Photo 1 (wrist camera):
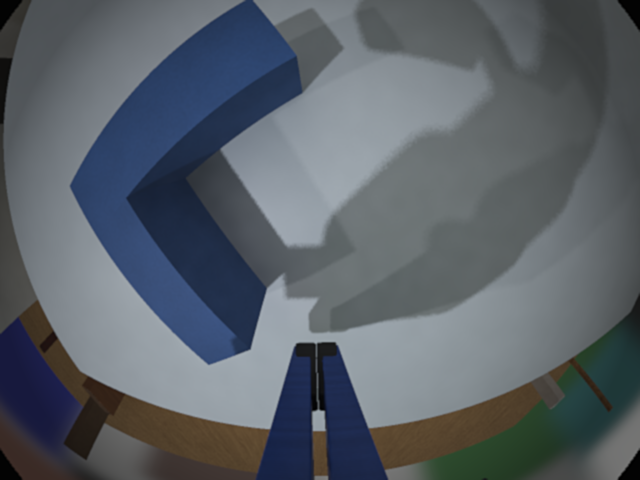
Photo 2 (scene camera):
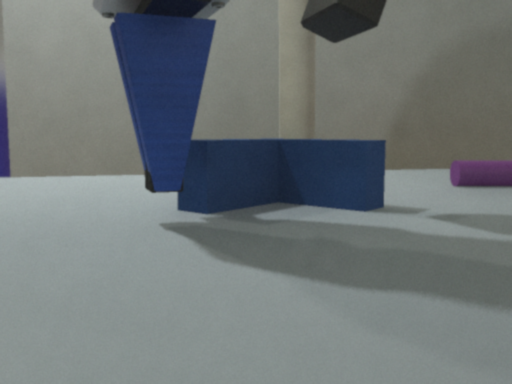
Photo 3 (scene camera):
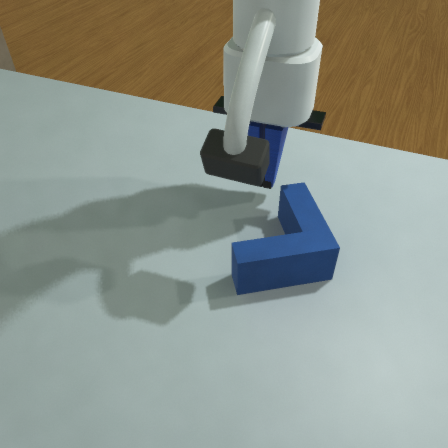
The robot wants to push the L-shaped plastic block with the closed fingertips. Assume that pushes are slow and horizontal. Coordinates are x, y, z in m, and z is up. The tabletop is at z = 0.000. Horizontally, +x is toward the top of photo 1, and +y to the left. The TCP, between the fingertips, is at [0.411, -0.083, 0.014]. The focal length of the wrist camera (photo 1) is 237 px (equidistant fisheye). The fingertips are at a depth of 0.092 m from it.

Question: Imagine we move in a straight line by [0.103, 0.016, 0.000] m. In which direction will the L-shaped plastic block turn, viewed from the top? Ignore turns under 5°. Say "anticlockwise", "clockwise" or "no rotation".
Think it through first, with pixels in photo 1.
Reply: The push goes from [316, 352] to [257, 67].
In photo 1, it goes mostly up.
The center of mass is at [180, 192]. Projected to the push's height, it's at [184, 190].
The push's line passes right of the center of mass.
Pushing up, right of the center of mass, turns it counterclockwise.
Answer: anticlockwise

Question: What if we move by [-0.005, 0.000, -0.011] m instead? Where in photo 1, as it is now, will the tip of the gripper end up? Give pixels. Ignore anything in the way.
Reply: [315, 341]

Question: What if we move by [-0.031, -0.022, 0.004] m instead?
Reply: [360, 394]
